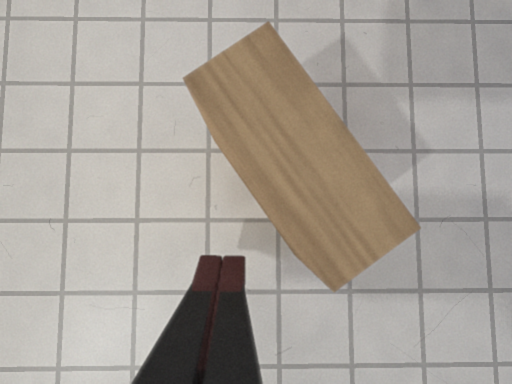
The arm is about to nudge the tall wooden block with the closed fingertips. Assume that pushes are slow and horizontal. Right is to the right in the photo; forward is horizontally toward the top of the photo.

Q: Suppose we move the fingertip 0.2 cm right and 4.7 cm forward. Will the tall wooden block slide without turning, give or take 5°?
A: No
